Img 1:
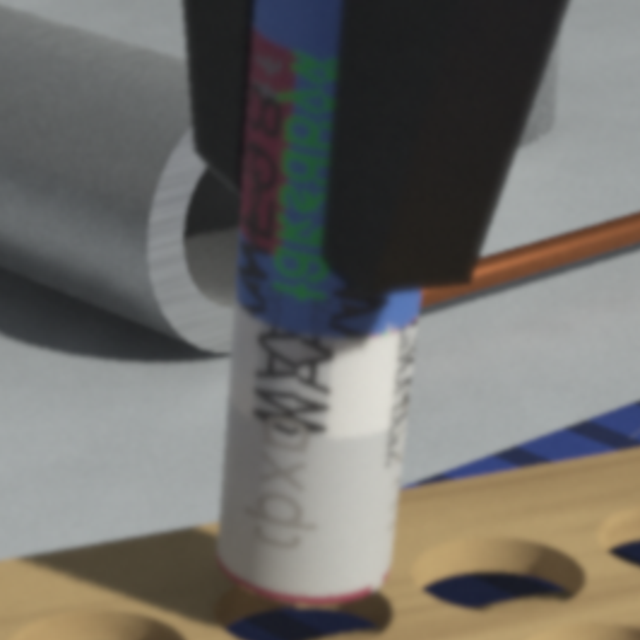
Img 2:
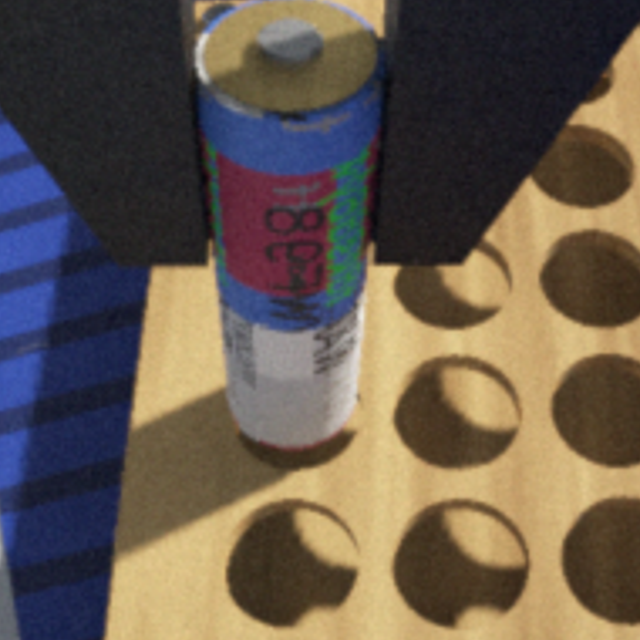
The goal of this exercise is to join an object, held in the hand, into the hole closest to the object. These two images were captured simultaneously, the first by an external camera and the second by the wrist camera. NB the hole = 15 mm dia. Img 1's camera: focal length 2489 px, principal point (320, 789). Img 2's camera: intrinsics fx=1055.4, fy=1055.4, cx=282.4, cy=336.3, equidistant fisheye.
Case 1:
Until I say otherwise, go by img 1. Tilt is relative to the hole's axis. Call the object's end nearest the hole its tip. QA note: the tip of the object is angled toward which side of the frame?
Left

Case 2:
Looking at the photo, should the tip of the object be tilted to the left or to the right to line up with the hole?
To the right.

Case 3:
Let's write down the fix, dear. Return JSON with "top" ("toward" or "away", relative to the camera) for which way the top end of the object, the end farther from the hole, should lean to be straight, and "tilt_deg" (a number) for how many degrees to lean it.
{"top": "away", "tilt_deg": 3.3}

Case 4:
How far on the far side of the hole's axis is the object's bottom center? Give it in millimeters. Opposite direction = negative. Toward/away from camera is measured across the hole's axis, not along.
0
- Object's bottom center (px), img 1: (302, 564)
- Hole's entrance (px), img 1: (304, 611)
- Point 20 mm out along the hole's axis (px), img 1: (306, 383)
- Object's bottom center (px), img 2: (291, 394)
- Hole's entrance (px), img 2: (297, 411)
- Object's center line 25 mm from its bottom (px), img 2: (291, 256)
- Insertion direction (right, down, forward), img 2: [0.10, 0.52, 0.85]
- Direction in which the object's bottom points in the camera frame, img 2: [0.01, 0.55, 0.83]
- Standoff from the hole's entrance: 4 mm
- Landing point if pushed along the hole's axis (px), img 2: (295, 411)
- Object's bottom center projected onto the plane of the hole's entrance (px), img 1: (302, 610)
